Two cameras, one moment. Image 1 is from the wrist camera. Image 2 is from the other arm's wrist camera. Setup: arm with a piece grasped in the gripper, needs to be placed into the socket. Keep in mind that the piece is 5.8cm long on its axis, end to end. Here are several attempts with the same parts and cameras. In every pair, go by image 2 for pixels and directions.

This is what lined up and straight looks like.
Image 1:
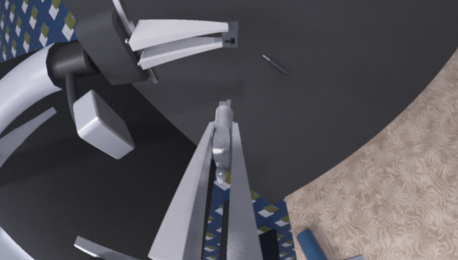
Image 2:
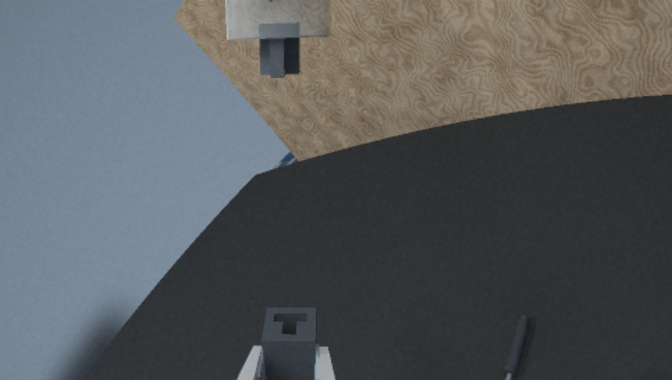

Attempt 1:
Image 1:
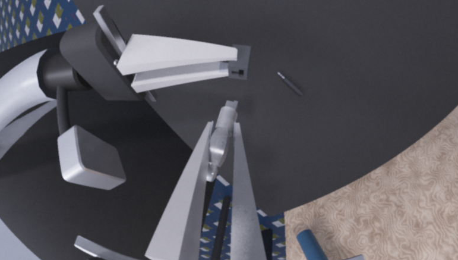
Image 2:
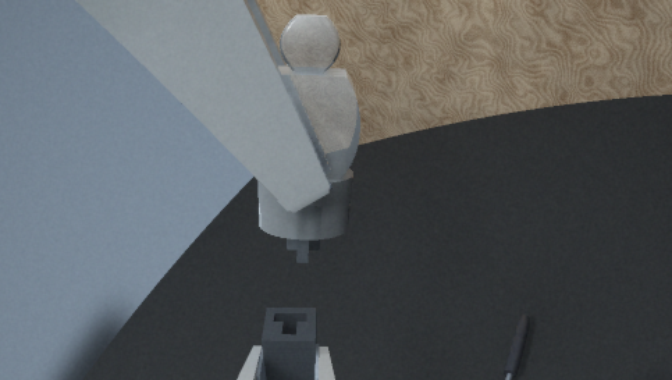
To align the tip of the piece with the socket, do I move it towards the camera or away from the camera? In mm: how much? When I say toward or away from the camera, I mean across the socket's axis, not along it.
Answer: away, 1 mm
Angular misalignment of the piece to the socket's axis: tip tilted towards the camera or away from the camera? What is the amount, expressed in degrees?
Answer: away, 6.9°
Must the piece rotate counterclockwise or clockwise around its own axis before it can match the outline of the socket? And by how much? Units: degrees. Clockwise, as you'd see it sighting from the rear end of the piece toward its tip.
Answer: 0.0°
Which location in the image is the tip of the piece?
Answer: x=303, y=253
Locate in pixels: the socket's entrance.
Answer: x=289, y=323
